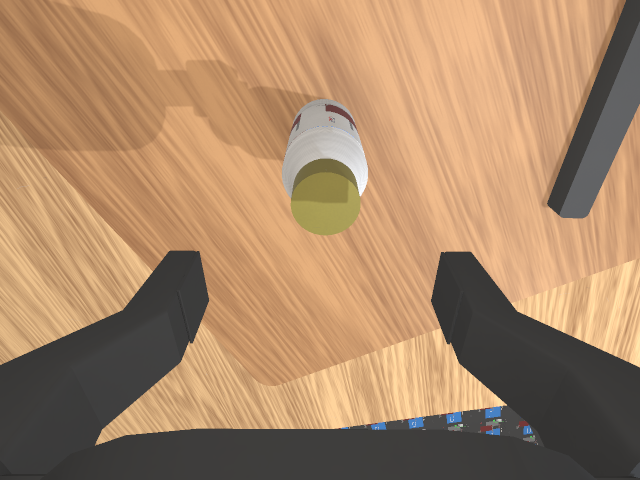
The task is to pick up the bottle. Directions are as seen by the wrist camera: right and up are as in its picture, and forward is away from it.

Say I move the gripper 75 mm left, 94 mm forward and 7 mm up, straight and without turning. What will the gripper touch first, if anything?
Nothing

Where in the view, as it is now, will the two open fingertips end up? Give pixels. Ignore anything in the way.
(116, 245) and (235, 246)

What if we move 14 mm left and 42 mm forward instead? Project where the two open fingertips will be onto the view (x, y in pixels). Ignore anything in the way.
(202, 265) and (364, 266)

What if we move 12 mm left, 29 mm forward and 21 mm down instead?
(196, 329) and (374, 329)

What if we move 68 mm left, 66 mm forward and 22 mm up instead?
(98, 213) and (237, 214)
